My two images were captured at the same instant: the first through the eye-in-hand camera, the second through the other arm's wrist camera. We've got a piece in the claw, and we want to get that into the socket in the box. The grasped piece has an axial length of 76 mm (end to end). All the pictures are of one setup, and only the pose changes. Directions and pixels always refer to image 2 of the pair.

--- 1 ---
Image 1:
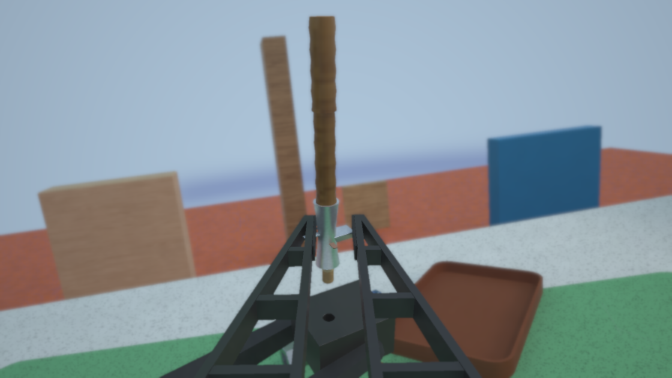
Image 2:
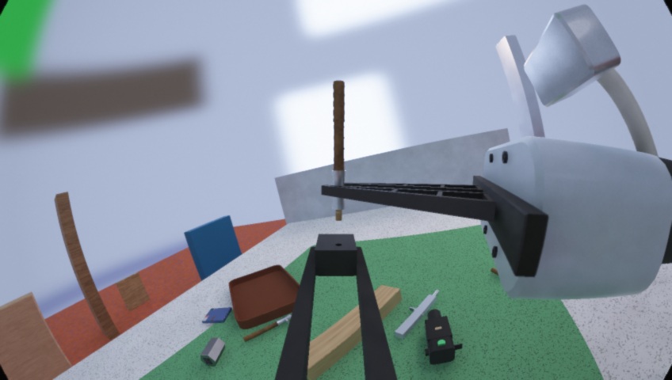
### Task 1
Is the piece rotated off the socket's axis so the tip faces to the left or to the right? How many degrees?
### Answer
0.0 degrees
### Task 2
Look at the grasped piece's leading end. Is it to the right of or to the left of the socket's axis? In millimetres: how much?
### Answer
0.0 mm
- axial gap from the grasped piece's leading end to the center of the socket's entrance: 14.6 mm

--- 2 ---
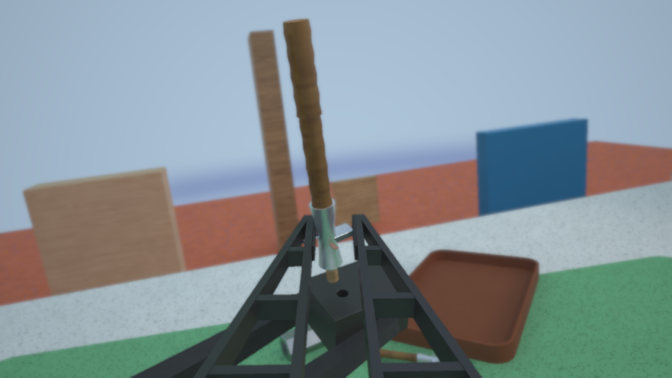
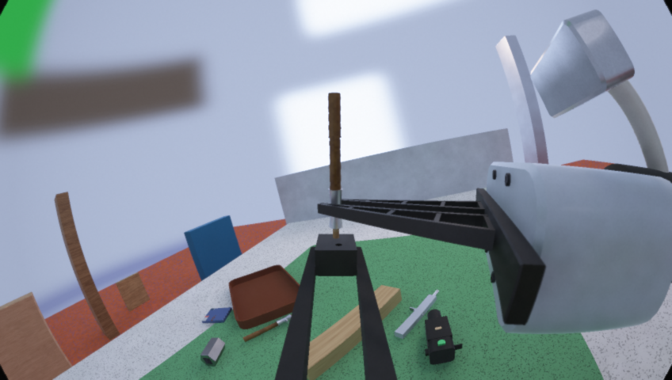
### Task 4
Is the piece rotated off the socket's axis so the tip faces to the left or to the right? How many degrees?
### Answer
right, 0.6 degrees
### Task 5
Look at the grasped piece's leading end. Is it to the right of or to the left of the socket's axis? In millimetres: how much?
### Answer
left, 1.5 mm
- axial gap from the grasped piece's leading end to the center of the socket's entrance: 5.4 mm

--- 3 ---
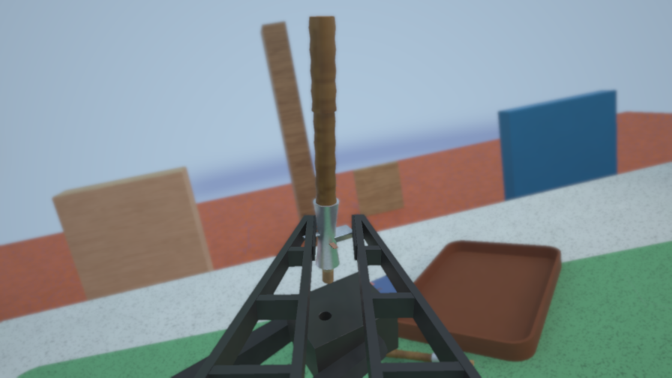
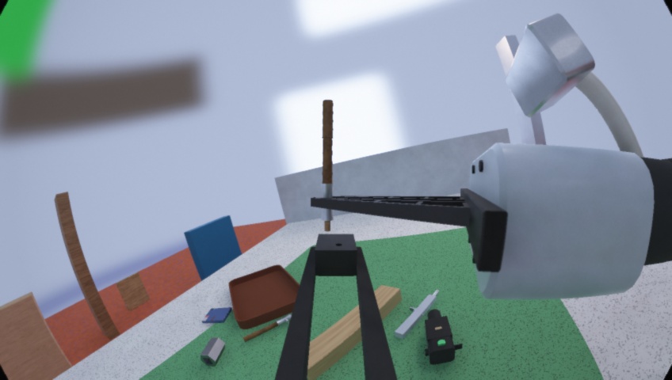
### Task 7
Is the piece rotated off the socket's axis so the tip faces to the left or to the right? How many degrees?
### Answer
left, 0.3 degrees
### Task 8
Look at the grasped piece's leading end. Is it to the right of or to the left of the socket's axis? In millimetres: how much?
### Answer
left, 6.5 mm
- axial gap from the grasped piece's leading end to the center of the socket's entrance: 6.7 mm

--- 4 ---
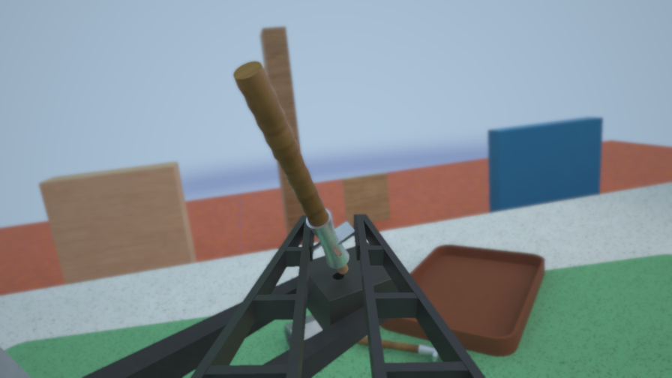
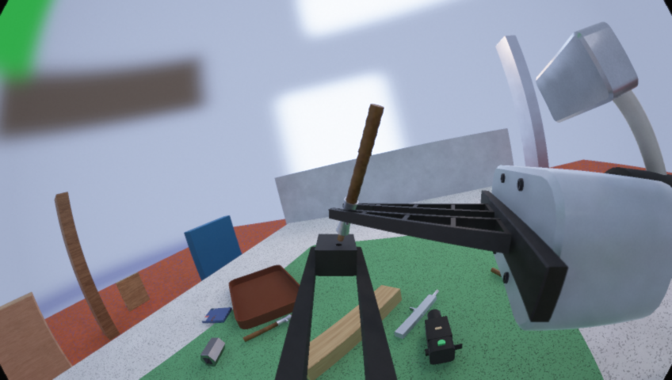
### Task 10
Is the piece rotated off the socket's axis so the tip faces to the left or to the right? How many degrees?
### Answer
left, 11.6 degrees
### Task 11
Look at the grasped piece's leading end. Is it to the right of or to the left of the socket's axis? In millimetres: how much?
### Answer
right, 0.8 mm
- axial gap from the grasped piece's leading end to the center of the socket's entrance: 2.7 mm
